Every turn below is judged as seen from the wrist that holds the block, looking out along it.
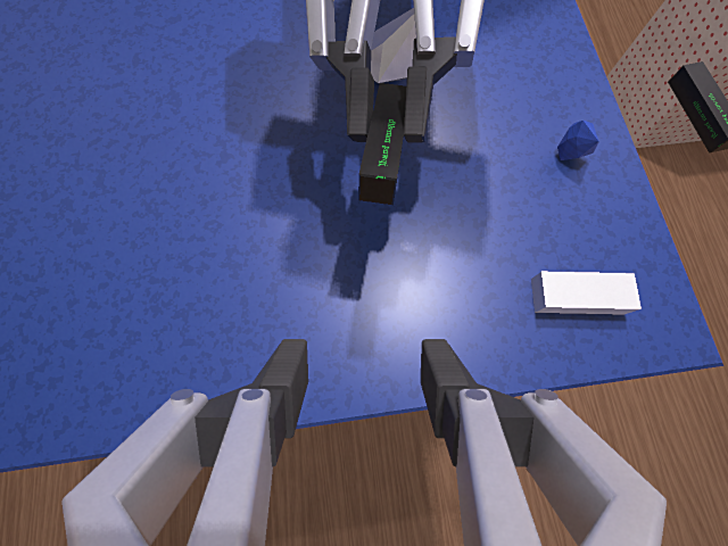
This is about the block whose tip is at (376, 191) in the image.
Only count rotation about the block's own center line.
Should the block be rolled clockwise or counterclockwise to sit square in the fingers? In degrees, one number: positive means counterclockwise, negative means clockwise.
-8
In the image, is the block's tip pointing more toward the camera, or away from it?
toward
